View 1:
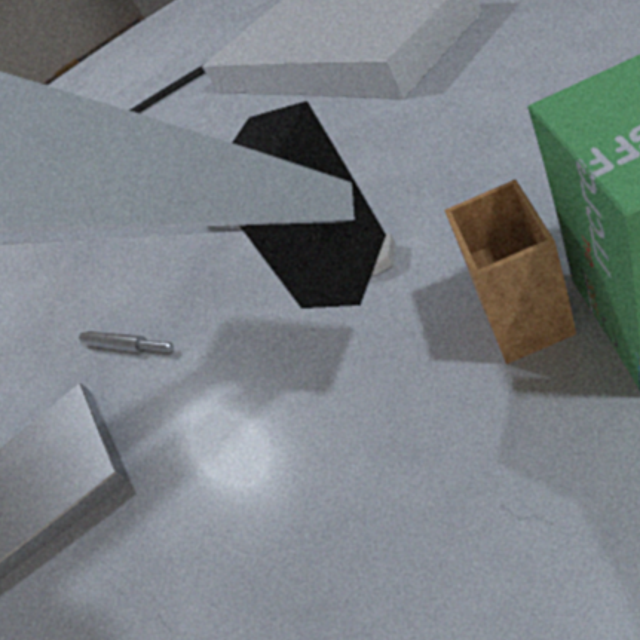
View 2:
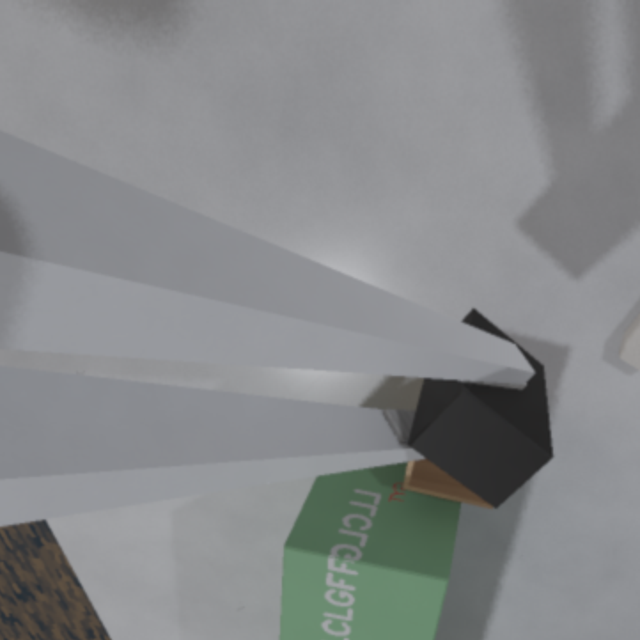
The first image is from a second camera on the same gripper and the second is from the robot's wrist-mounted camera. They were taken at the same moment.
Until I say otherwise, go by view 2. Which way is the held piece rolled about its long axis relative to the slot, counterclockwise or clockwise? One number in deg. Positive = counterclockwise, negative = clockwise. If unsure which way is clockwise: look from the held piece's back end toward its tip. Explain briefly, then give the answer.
Across its tip, its midline runs from (452, 332) to (519, 386)
Matched to the slot, that would run from (443, 350) to (529, 369)
So it's rolled about 27° clockwise
Answer: -27
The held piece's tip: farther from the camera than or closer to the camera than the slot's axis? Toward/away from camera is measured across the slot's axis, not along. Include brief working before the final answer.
View 2: tip at (486, 359), slot at (454, 471)
View 1: tip at (345, 272), slot at (496, 224)
Let g be the gap along the axis, d the offset away from view 2's camera, and s the offset to the right in view 2
s ≈ 3.5 mm
In view 2 it looks -30.5 mm out along the axis: 0.6 g + 0.8 d - 0.01 s = -30.5
In view 1 it looks -41.6 mm across the axis (right is positive): 0.98 d - 0.19 s = -41.6
Solving: g = 4.9 mm, d = -41.8 mm
Answer: closer
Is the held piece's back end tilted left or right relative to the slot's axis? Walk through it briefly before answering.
Tip at (486, 359)
30 mm back along its center line: (482, 415)
If it were straight, that would be at (477, 419)
The difference has a component of 4.5 px right
At about 4.41 px/mm, that's 4.5 / 4.41 = 1.0 mm
Its back end leans asin(1.0 / 30) = 2° that way, so its tip points left
Answer: right
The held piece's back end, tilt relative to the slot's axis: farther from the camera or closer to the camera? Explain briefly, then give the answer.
Tip at (486, 359)
30 mm back along its center line: (482, 415)
If it were straight, that would be at (477, 419)
The difference has a component of 5.2 px closer to the camera
At about 3.75 px/mm, that's 5.2 / 3.75 = 1.4 mm
Its back end leans asin(1.4 / 30) = 3° that way, so its tip points farther from the camera
Answer: closer
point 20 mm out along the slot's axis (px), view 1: (476, 166)
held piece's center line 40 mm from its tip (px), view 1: (269, 158)
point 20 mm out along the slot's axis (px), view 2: (446, 513)
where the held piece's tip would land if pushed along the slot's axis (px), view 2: (488, 352)
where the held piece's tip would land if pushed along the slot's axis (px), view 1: (352, 284)
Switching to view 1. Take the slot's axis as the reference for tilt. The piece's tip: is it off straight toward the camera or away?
Toward, by 2°.
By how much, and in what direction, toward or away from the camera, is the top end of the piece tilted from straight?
2° away from the camera
